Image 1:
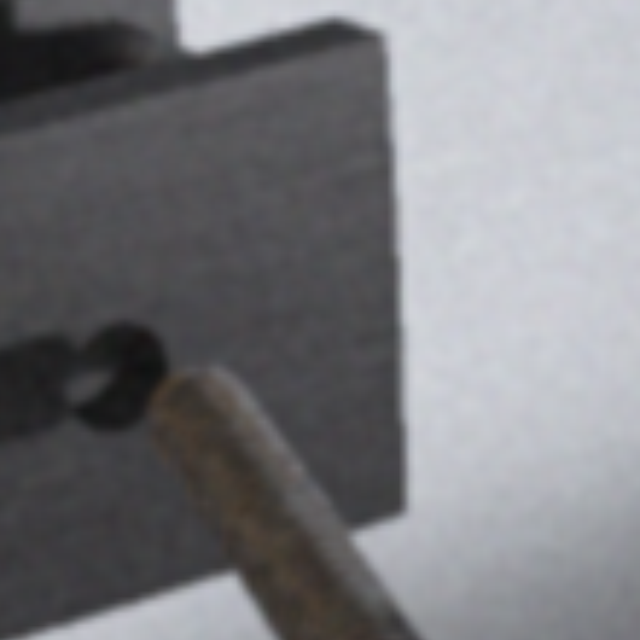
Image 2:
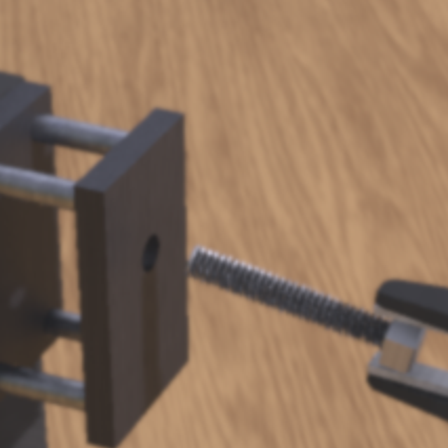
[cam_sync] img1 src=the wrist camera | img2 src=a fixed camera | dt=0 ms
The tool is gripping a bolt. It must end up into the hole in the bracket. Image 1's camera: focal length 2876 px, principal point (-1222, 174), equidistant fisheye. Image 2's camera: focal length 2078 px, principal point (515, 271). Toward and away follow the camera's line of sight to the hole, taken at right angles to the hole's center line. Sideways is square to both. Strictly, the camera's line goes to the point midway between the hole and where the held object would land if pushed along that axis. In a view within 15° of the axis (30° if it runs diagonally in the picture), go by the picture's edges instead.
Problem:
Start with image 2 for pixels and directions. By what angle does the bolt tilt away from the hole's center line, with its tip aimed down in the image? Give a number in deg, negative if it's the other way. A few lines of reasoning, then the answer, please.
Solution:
Tip at (191, 260)
30 mm back along its center line: (357, 323)
If it were straight, that would be at (358, 297)
The difference has a component of 25.8 px down in the image
At about 6.01 px/mm, that's 25.8 / 6.01 = 4.3 mm
Its tail end leans asin(4.3 / 30) = 8° that way, so its tip points up in the image
Answer: -8
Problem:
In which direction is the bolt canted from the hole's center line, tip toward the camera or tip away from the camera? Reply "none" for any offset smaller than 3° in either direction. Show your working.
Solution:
If it were straight, the bolt would be seen about 69° from end-on
It's seen about 79° from end-on
Its tail end leans 79 - 69 = 10° away from the camera, so its tip points toward the camera
Answer: Toward
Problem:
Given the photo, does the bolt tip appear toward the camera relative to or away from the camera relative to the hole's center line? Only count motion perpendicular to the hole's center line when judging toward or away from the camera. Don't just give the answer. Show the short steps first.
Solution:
Image 2: tip at (191, 260), hole at (150, 253)
Image 1: tip at (195, 411), hole at (118, 378)
Let g be the gap along the axis, d the offset away from image 2's camera, and s the offset downward in image 2
s ≈ -0.3 mm
In image 2 it looks 6.9 mm out along the axis: 0.92 g + 0.38 d = 6.9
In image 1 it looks -0.8 mm across the axis (down is positive): 0.99 d + 0.15 s = -0.8
Solving: g = 7.8 mm, d = -0.8 mm
Answer: Toward
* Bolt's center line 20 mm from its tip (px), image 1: (314, 589)
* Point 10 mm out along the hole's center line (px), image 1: (205, 435)
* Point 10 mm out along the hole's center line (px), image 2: (205, 265)
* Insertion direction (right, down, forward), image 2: [-0.95, -0.21, 0.22]
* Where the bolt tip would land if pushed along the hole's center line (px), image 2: (149, 251)
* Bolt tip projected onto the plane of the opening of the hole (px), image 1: (127, 368)
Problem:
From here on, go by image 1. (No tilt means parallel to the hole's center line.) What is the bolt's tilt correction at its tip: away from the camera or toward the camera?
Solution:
The tip needs 7° toward the camera.
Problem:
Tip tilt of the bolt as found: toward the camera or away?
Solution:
As found, the tip is tilted 7° away from the camera.
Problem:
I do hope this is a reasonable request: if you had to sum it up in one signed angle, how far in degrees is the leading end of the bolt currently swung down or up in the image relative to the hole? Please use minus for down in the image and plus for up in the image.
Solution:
+12°
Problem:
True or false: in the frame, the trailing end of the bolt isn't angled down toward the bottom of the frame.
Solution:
False
